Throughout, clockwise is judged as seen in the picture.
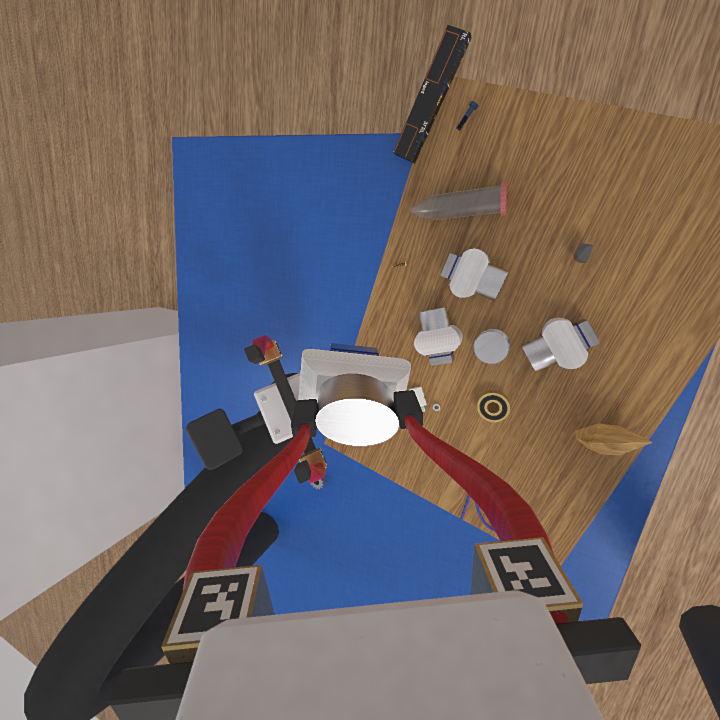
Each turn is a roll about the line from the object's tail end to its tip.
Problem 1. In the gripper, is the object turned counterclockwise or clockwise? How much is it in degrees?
Clockwise, 12°
